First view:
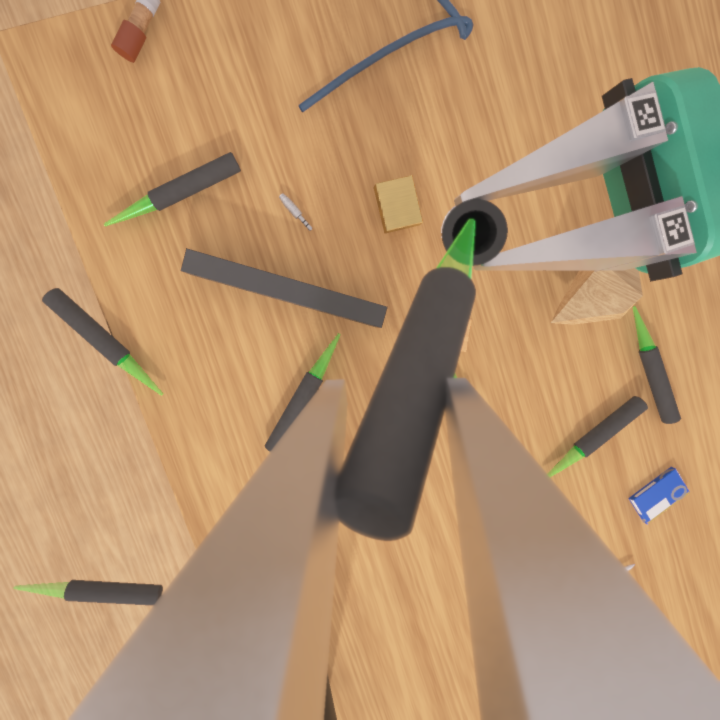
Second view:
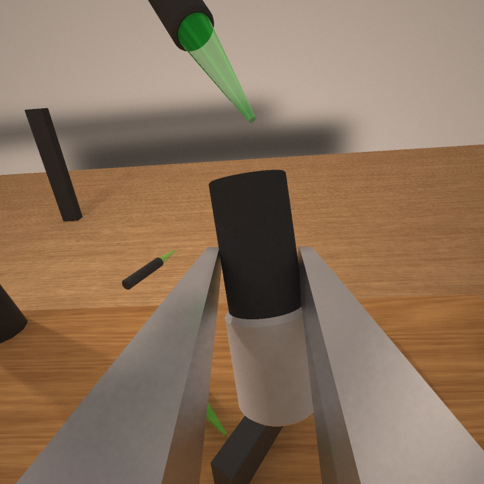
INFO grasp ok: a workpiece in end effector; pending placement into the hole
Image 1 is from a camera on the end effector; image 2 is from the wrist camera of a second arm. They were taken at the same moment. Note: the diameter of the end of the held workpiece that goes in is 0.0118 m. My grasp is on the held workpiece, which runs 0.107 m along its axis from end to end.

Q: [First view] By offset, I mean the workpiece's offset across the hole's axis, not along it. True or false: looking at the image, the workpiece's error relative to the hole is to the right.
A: False
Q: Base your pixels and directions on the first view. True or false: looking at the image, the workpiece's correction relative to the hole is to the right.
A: True
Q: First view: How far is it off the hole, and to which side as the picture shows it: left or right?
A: 2 mm to the left
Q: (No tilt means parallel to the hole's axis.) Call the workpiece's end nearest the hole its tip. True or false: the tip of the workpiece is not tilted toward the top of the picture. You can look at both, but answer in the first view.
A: False
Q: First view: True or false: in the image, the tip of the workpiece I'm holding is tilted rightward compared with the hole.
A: True
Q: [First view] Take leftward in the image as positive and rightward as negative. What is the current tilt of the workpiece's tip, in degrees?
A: -9°
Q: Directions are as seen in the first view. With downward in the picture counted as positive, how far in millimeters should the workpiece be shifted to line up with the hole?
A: +4 mm
